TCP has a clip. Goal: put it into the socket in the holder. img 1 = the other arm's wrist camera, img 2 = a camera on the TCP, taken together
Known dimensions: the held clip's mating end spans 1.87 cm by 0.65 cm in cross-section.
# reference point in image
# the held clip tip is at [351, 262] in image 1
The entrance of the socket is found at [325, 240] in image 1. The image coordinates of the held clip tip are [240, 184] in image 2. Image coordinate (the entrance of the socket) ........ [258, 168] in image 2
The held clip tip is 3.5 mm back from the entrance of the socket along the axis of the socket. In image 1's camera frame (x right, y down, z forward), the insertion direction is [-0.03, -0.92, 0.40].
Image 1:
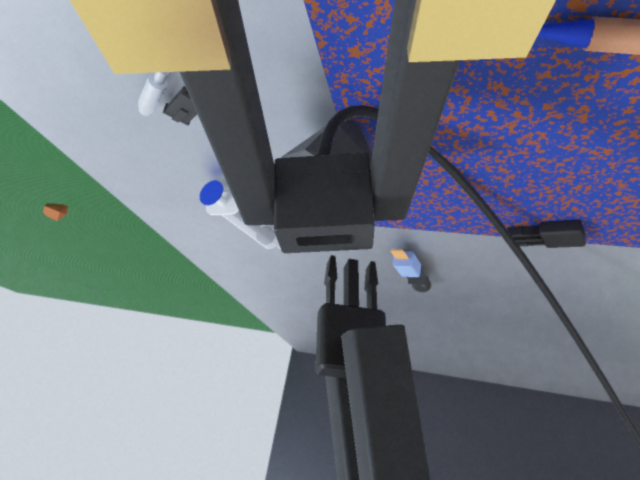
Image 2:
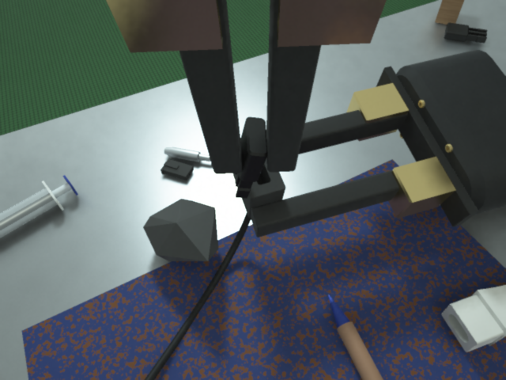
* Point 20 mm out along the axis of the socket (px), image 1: [327, 296]
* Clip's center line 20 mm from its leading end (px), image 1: [351, 312]
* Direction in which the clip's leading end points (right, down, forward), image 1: [0.03, -0.83, 0.55]
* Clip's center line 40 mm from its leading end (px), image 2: [256, 136]
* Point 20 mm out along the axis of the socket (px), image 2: [261, 149]
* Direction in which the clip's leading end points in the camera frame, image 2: [-0.20, 0.53, 0.82]
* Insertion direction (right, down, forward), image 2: [-0.05, 0.45, 0.89]
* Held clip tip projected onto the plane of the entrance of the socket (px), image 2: [240, 187]
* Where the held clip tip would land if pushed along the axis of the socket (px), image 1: [350, 253]
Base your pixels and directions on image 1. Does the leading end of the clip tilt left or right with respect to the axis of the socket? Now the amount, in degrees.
Right, 3°
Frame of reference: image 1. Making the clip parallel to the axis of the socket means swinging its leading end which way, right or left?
Left
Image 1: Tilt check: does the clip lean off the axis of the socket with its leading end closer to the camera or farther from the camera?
Farther
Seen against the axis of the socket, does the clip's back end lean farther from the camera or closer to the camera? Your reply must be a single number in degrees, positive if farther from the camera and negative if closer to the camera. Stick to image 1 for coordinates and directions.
-10
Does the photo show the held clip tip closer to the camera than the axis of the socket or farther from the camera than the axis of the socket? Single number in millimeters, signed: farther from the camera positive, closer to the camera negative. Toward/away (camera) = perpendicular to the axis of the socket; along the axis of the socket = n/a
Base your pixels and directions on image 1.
13.5
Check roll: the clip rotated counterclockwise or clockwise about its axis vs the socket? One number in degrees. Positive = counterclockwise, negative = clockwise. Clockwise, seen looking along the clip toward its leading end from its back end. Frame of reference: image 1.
-17
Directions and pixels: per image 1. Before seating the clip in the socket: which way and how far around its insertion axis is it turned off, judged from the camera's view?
clockwise 17°
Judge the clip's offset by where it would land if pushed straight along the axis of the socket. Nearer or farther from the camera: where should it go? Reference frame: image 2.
farther
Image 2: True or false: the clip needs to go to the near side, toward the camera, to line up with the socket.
False
